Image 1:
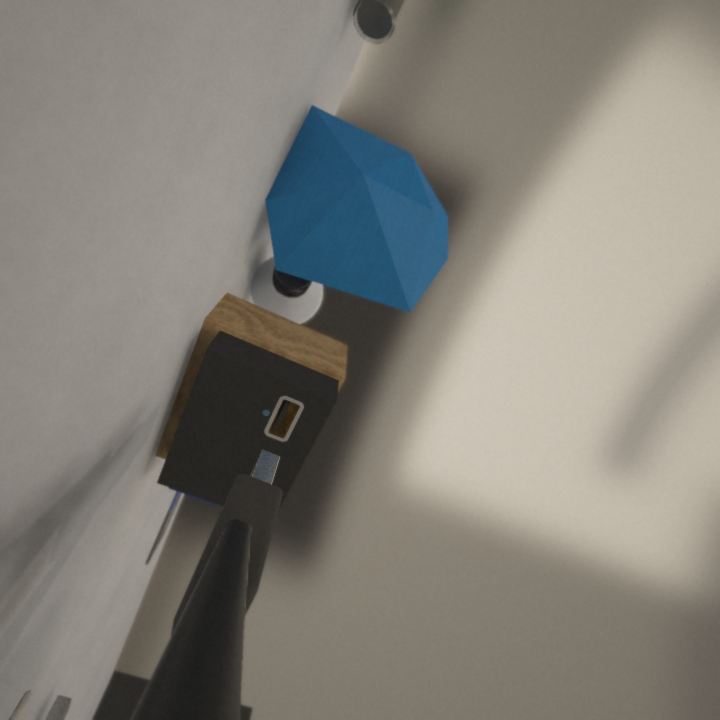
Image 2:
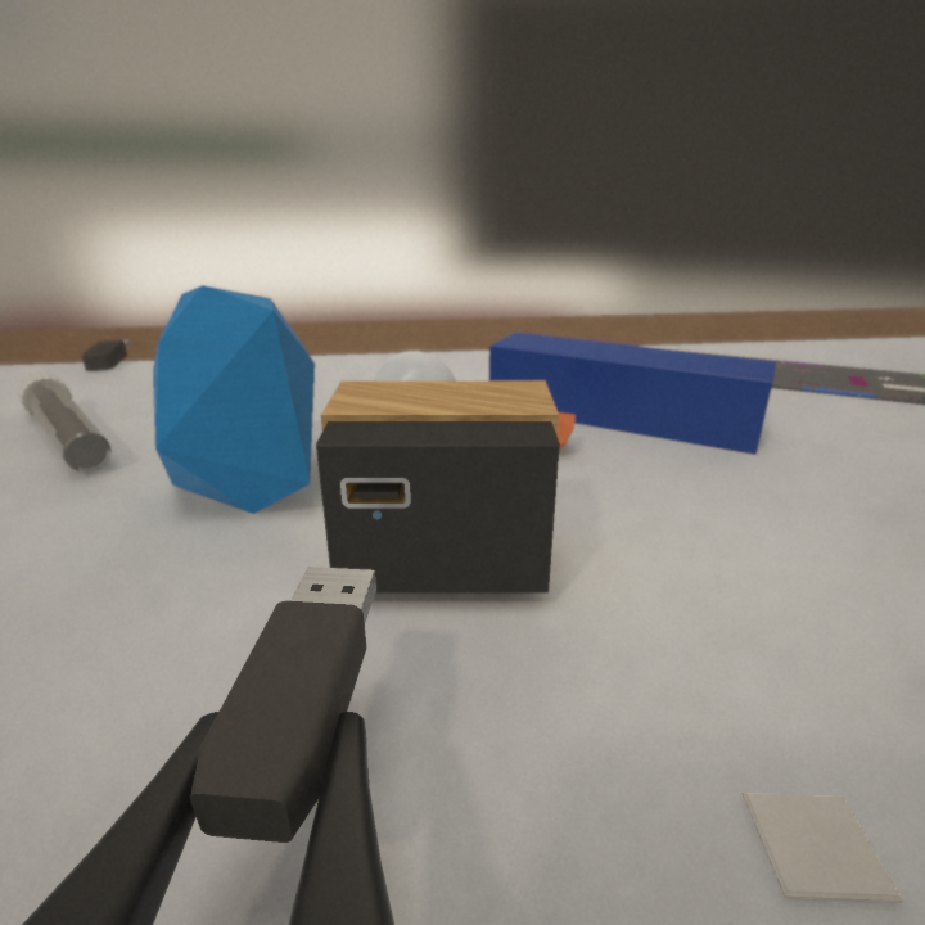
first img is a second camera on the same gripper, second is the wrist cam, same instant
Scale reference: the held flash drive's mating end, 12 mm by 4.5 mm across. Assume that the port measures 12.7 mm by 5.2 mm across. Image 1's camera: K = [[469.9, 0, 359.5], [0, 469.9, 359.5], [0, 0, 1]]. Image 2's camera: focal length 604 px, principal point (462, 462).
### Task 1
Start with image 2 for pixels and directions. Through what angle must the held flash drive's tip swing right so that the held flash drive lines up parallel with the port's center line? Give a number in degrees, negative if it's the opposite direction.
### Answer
-4
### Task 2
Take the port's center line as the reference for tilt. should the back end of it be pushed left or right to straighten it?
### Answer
right
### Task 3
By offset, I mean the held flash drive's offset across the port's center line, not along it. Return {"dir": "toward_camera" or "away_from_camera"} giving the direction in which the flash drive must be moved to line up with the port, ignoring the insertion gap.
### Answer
{"dir": "toward_camera"}
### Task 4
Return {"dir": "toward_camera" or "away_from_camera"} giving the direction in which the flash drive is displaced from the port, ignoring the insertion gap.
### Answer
{"dir": "away_from_camera"}
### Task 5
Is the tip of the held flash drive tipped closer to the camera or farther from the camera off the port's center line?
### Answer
closer
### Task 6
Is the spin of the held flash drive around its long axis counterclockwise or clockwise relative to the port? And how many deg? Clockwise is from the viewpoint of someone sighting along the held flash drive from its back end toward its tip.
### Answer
0 degrees
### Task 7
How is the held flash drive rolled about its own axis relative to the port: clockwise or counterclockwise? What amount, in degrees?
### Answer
0 degrees
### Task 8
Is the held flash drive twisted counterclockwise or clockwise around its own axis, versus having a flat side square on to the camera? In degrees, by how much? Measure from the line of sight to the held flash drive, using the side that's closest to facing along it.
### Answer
counterclockwise, 23 degrees
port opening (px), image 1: (283, 419)
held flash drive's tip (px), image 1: (261, 472)
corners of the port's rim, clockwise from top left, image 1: (283, 398), (300, 405), (284, 438), (267, 432)
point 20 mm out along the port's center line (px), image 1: (272, 462)
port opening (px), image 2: (375, 492)
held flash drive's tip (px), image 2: (342, 577)
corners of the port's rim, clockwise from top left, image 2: (345, 482), (404, 482), (405, 503), (347, 503)
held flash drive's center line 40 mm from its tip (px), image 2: (253, 791)
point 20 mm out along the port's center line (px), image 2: (361, 543)
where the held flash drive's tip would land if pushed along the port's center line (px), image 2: (365, 501)
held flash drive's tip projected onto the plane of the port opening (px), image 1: (280, 410)
